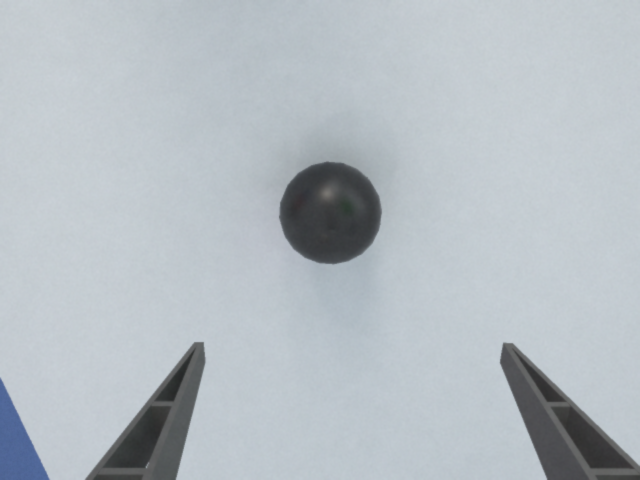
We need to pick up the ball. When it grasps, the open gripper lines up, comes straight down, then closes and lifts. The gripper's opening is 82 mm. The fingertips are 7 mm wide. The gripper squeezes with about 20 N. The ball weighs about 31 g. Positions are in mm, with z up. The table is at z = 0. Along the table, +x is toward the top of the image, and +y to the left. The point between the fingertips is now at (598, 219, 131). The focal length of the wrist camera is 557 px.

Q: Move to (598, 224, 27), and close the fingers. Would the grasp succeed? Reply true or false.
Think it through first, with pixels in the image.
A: Open fingertips: (236, 214) and (420, 215)
Their height above the table: 27 mm
Way in: clear.
The fingers overlap it by 19 mm from their tips.
Width at the pads: 44 mm
Once gripped, the pads press on it about 10° from head-on.
Weight: about 31 g
Center of mass: (330, 213), 1 mm horizontally from the middle of where it's gripped
The pads can hold that.
Answer: true

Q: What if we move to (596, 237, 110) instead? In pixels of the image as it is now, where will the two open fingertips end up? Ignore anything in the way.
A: (161, 319) and (424, 320)

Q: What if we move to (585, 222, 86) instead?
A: (221, 307) and (449, 308)

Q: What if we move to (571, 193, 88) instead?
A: (302, 344) and (525, 344)

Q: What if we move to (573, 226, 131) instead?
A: (190, 424) and (467, 424)
